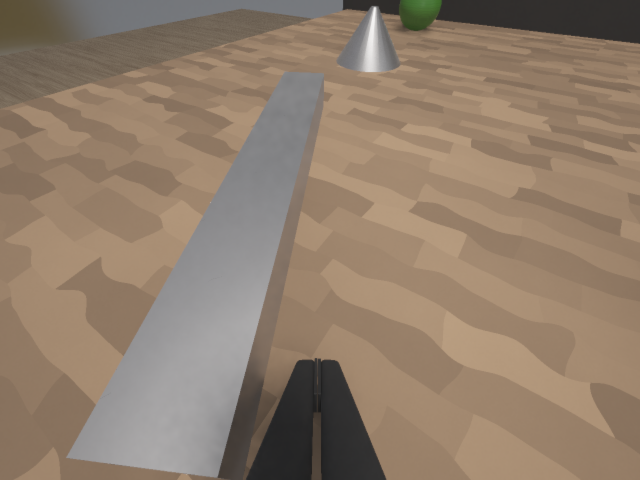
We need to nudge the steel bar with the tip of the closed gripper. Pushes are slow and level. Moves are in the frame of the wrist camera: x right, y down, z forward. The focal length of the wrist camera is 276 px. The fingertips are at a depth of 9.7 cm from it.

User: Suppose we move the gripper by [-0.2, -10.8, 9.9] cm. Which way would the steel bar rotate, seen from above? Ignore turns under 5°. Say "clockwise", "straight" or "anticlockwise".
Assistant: straight
